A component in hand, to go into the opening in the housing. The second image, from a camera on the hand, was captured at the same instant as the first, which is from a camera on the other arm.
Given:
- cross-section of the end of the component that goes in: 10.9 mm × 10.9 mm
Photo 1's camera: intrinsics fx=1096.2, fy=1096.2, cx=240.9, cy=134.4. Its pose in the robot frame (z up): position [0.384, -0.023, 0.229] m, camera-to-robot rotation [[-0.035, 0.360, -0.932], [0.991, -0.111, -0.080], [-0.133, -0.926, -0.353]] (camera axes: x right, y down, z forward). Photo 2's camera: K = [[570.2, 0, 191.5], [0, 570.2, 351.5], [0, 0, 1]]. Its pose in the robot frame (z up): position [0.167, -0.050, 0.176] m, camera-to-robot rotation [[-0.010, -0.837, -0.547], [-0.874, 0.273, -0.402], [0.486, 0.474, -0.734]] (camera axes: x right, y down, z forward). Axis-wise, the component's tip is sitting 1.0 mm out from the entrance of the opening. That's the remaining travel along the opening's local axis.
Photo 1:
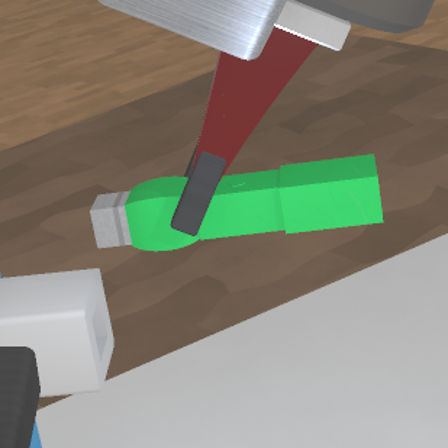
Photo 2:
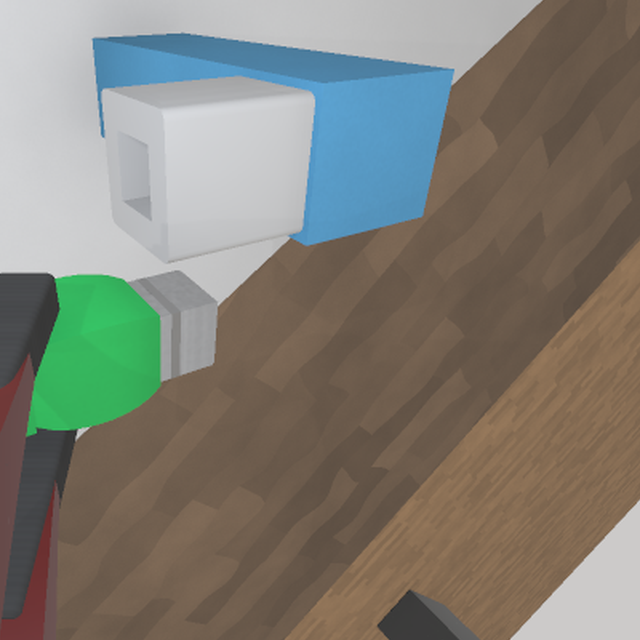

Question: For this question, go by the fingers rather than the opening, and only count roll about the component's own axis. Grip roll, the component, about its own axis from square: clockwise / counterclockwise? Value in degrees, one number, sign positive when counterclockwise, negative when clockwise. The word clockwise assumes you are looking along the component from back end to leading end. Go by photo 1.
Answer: -0.3
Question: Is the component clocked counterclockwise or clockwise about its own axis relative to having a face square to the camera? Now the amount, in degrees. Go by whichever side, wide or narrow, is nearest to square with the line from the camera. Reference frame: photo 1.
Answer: Counterclockwise, 21.4 degrees
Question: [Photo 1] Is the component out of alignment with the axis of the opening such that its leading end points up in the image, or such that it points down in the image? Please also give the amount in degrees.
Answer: Down, 0.7 degrees
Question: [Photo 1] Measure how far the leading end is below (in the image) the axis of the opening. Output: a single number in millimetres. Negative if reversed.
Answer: -27.7
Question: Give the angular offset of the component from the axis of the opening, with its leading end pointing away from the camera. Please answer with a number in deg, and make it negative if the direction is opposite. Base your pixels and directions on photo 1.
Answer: 1.3
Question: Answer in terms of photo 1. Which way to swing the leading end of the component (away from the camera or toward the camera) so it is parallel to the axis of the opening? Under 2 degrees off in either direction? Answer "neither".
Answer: neither
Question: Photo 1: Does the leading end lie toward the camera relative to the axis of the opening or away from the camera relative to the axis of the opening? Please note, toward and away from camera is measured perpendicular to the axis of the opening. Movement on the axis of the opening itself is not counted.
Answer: Away
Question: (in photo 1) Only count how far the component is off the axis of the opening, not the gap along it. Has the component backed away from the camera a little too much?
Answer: Yes
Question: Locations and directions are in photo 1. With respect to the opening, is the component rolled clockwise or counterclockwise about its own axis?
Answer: Clockwise
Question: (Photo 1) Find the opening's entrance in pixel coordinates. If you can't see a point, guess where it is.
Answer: (100, 328)
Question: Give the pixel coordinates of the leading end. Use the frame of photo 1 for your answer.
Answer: (97, 221)
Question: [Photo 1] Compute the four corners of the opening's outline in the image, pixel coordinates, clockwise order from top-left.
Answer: (99, 295), (107, 336), (100, 361), (91, 320)
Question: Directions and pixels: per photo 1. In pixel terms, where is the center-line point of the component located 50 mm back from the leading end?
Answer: (284, 198)
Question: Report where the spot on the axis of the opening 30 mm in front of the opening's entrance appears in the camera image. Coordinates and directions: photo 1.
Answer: (214, 317)
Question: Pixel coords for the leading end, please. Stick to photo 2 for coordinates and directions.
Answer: (197, 316)
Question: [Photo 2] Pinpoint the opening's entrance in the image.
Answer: (134, 175)
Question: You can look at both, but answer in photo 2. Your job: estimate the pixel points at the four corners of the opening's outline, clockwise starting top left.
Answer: (116, 129), (147, 144), (151, 221), (122, 200)
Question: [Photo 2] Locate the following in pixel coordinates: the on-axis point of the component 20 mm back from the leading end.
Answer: (71, 352)
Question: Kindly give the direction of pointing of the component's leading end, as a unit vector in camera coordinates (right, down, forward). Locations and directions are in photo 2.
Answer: [0.86, -0.27, 0.43]
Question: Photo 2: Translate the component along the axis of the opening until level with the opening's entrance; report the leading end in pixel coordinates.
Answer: (203, 314)
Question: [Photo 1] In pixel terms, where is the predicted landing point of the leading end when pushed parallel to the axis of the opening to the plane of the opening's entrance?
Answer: (93, 221)
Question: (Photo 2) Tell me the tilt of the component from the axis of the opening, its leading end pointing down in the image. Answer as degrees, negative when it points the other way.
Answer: 0.3
